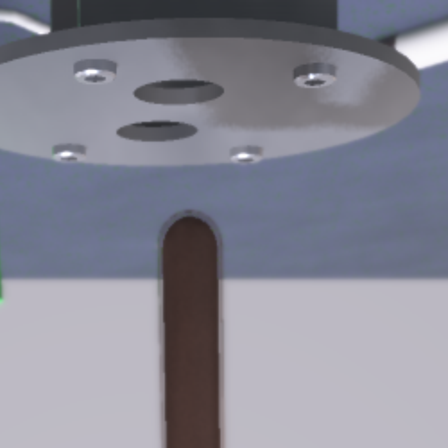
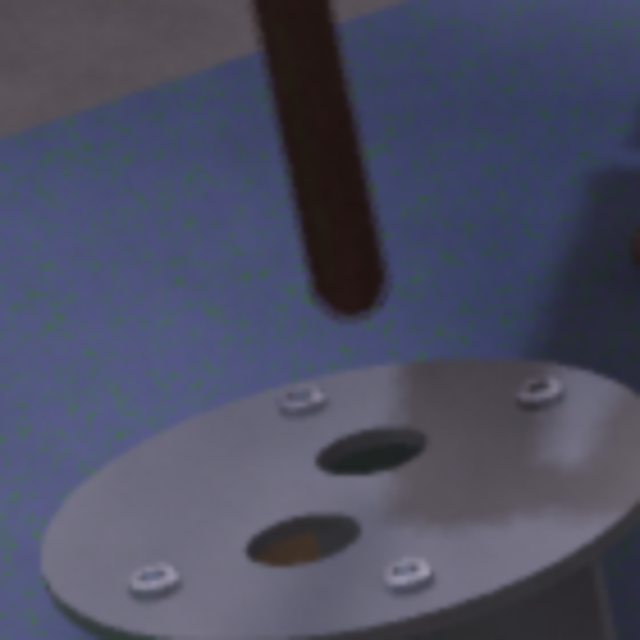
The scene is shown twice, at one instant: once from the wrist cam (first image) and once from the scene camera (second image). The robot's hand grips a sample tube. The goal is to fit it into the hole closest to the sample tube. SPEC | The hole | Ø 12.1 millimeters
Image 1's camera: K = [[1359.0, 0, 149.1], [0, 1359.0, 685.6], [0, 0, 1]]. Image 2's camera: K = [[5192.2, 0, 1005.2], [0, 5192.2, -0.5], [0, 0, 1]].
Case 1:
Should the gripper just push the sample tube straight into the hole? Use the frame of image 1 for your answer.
Yes. It's lined up and straight, so push it straight in.
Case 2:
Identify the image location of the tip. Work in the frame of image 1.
(189, 210)
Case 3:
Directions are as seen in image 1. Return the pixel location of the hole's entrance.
(178, 92)
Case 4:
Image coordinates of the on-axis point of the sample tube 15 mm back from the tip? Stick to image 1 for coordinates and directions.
(191, 325)
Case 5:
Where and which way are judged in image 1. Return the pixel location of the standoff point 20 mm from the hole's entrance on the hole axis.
(181, 248)
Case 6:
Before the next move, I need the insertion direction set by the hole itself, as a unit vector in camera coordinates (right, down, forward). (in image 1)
[-0.02, -0.99, -0.15]
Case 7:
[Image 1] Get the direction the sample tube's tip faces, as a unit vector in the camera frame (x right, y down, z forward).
[-0.02, -0.99, -0.15]
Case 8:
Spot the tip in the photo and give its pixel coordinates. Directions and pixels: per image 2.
(356, 318)
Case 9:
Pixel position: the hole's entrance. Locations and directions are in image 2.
(371, 451)
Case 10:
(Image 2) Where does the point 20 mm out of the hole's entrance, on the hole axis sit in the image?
(336, 281)
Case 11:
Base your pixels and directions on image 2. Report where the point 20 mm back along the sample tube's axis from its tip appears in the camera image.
(321, 145)
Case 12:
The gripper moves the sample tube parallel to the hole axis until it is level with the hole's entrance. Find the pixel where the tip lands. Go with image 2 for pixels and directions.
(383, 447)
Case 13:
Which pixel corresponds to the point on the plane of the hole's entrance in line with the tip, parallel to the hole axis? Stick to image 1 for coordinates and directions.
(187, 91)
